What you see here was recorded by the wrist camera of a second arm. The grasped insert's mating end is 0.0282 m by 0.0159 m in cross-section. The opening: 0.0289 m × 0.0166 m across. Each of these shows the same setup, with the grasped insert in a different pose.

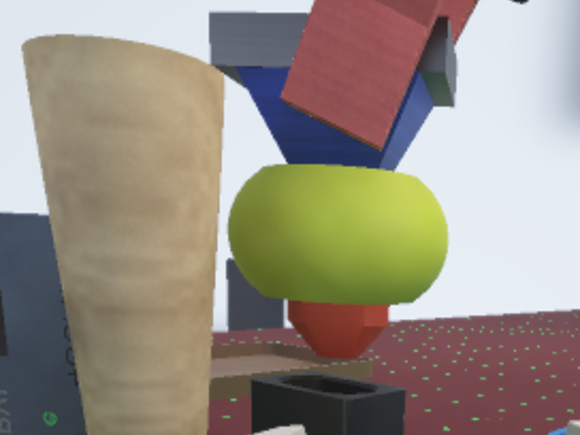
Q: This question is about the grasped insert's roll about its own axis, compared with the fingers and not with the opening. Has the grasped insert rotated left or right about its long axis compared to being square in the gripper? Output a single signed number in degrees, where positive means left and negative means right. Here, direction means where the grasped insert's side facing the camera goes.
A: 7

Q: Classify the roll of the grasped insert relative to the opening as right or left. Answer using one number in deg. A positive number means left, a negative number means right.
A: -30

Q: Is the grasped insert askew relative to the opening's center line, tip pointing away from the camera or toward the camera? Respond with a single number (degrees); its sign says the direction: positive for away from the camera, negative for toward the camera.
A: 1

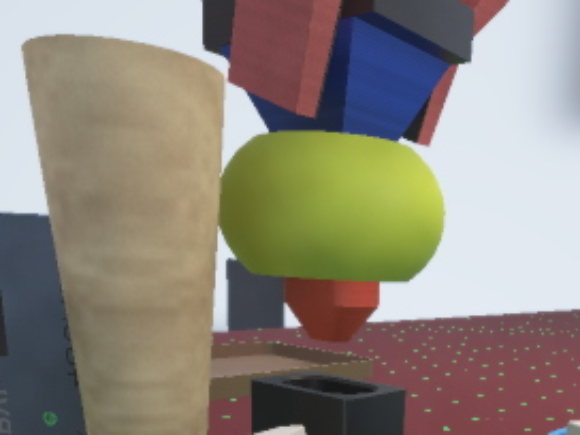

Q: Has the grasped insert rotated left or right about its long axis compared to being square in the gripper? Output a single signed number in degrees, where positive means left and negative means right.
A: 0

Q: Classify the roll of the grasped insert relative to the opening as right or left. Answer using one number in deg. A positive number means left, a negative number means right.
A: 0

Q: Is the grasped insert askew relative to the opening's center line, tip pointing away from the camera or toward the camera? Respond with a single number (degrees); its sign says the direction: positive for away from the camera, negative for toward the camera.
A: 0
